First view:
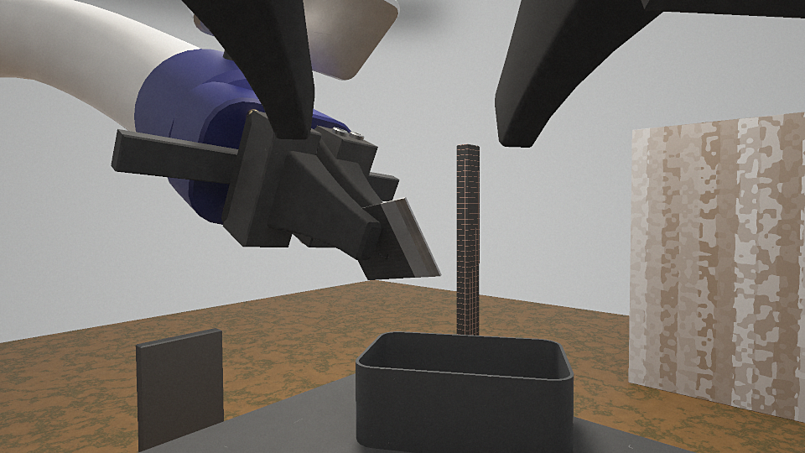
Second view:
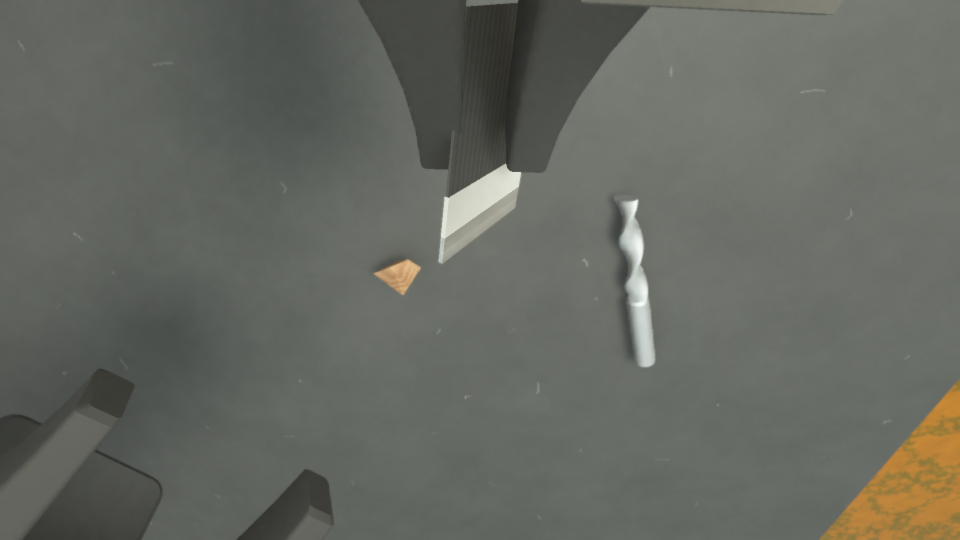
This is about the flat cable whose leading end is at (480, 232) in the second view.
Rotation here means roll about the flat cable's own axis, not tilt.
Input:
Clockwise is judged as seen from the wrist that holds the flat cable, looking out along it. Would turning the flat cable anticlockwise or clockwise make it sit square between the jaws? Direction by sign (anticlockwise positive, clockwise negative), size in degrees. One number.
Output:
29.4
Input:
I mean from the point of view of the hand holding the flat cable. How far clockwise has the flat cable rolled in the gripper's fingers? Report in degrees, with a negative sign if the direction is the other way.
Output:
29.4
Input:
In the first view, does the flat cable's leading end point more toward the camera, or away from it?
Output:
Toward
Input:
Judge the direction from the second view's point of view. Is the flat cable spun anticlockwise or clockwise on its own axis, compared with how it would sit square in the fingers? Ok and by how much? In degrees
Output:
Clockwise, 29.4°
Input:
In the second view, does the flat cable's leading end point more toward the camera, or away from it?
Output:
Away
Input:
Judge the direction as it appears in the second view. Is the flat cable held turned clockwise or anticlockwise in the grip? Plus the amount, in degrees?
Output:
Clockwise, 29.4°
